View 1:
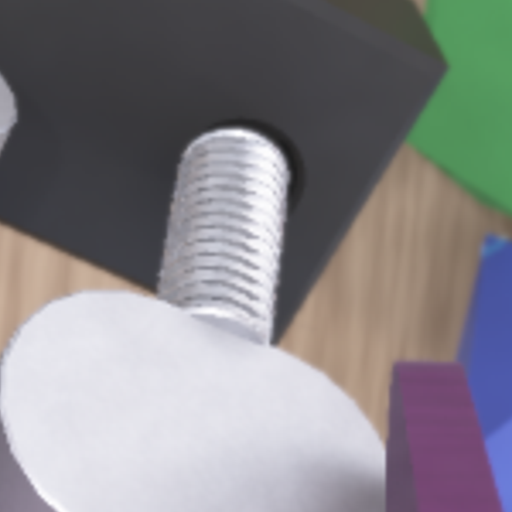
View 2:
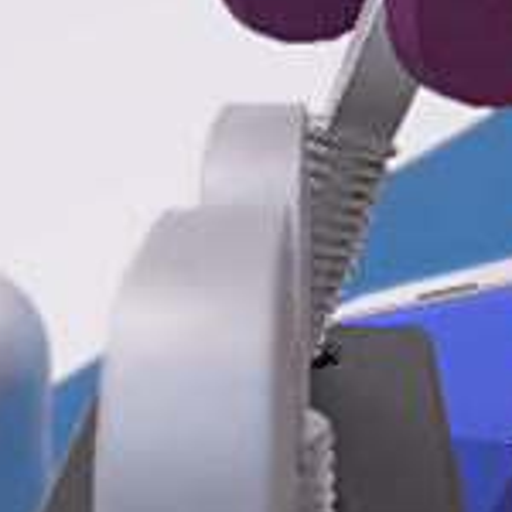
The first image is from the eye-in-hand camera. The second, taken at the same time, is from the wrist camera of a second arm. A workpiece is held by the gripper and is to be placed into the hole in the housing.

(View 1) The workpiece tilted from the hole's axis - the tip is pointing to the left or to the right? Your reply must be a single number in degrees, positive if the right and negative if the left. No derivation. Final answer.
9
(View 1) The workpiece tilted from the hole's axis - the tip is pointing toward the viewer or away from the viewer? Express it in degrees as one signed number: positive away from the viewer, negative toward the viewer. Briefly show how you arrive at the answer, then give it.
Tip at (234, 167)
30 mm back along its center line: (198, 429)
If it were straight, that would be at (247, 324)
The difference has a component of 114.5 px away from the viewer
At about 11.62 px/mm, that's 114.5 / 11.62 = 9.9 mm
Its tail end leans asin(9.9 / 30) = 19° that way, so its tip points toward the viewer
Answer: -19
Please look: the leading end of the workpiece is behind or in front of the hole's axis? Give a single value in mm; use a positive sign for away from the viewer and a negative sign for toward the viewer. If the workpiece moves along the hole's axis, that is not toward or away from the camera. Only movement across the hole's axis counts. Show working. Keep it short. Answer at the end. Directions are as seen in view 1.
View 1: tip at (234, 167), hole at (241, 178)
View 2: tip at (271, 341), hole at (285, 354)
Let g be the gap along the axis, d the offset away from view 1's camera, and s the offset to the right in view 1
s ≈ -0.5 mm
In view 1 it looks -1.1 mm out along the axis: 0.38 g + 0.92 d = -1.1
In view 2 it looks 1.3 mm out along the axis: 0.96 g + 0.15 d + 0.25 s = 1.3
Solving: g = 1.8 mm, d = -1.9 mm
Answer: -1.9
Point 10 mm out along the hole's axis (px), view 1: (245, 223)
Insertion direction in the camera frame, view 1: [-0.06, -0.48, 0.87]
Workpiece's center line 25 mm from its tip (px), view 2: (364, 101)
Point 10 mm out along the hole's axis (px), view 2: (284, 255)
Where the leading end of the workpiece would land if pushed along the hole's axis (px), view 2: (271, 358)
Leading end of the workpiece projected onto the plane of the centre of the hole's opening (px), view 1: (233, 160)
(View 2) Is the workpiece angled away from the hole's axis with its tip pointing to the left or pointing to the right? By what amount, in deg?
Left, 21°
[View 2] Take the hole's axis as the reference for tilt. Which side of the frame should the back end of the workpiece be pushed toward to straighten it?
Left
